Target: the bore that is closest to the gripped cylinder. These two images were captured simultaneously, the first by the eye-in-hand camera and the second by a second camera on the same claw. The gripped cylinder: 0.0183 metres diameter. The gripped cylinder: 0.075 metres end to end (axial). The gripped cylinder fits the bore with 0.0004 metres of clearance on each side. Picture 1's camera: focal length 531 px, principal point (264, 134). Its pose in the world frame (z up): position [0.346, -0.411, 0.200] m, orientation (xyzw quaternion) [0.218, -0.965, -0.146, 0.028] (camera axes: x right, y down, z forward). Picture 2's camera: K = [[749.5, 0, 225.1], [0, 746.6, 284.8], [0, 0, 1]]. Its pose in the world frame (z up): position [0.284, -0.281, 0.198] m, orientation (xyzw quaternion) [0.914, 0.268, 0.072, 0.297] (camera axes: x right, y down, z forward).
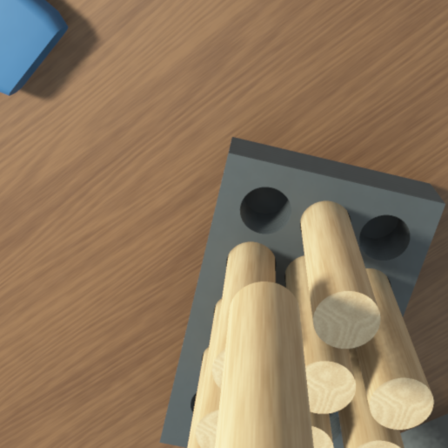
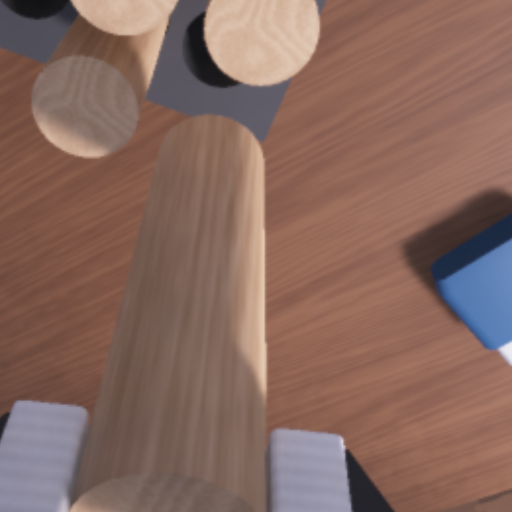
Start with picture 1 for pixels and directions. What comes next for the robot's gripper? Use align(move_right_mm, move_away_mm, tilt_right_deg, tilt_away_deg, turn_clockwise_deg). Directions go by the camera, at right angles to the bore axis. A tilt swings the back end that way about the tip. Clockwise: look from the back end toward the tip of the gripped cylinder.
align(-0.2, 0.0, -1, 0, 0)

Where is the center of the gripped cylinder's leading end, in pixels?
(264, 312)

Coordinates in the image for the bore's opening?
(265, 210)

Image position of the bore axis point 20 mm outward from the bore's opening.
(265, 236)

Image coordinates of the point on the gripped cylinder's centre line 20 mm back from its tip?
(264, 366)

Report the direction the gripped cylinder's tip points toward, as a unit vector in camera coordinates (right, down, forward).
[0.00, -0.28, 0.96]

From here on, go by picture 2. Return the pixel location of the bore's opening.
(222, 48)

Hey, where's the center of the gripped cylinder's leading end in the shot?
(210, 164)

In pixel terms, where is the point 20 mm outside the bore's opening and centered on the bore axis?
(219, 78)

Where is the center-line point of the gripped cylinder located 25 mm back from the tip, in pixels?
(201, 243)

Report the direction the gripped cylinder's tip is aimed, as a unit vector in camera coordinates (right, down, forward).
[0.04, -0.59, 0.81]

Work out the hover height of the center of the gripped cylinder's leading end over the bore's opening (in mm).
61

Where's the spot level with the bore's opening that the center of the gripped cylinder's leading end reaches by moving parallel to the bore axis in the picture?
(221, 48)

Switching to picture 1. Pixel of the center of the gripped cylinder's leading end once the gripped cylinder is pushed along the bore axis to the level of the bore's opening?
(266, 210)

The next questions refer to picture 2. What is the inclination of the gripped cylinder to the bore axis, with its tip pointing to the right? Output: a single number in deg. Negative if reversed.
1
